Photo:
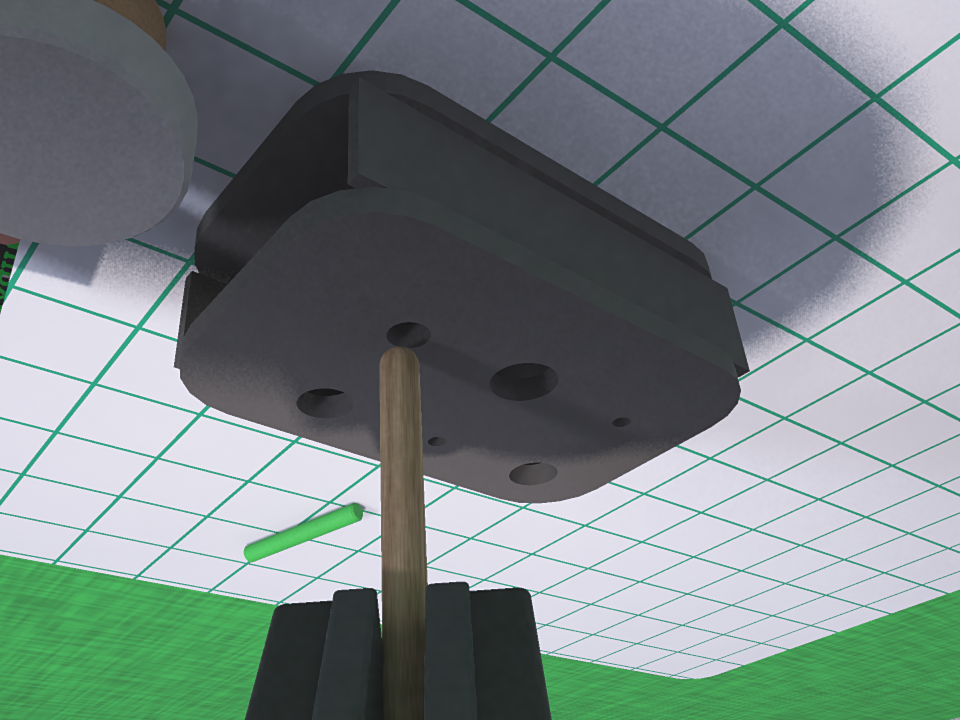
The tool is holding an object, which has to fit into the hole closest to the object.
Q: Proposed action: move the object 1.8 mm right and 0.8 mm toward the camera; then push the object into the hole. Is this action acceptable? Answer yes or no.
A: Yes. It's already straight, so go ahead.

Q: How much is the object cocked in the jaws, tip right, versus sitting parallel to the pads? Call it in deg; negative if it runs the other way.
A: 0
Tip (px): (399, 350)
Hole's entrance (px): (408, 335)
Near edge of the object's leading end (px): (398, 344)
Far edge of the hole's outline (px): (408, 348)
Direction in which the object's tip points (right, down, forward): [-0.07, -0.83, 0.56]
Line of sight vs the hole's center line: 54°
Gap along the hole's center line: 2.7 mm
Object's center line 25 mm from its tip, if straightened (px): (401, 472)
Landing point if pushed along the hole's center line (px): (398, 338)
